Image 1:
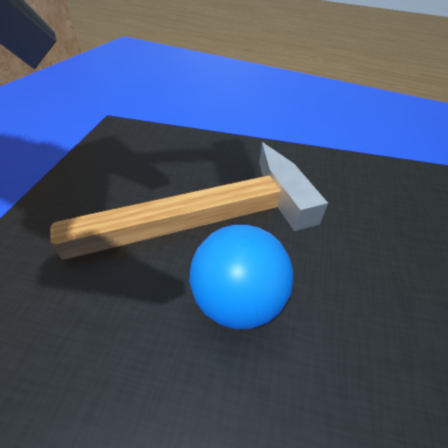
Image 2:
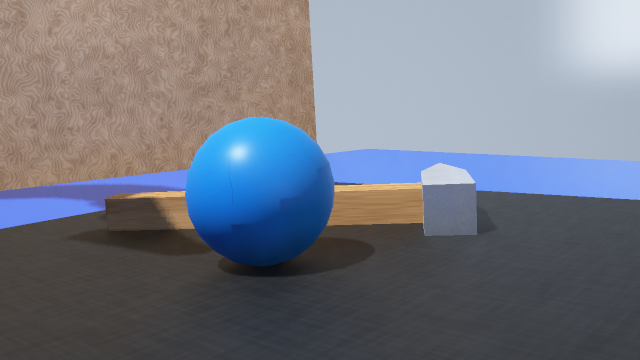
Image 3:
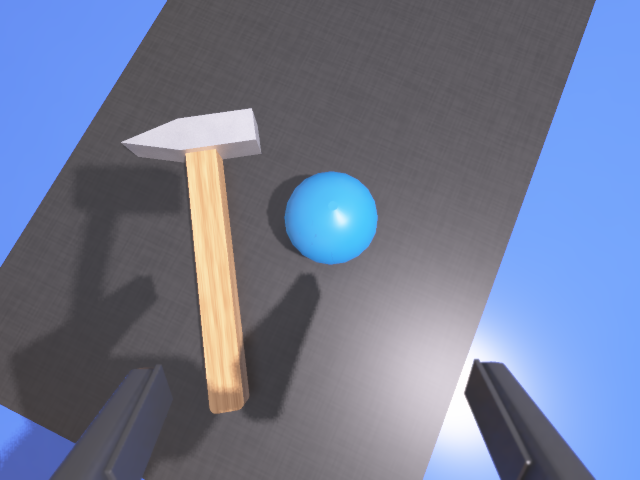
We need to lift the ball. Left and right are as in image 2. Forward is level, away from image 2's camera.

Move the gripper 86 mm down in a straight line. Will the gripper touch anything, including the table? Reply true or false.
false
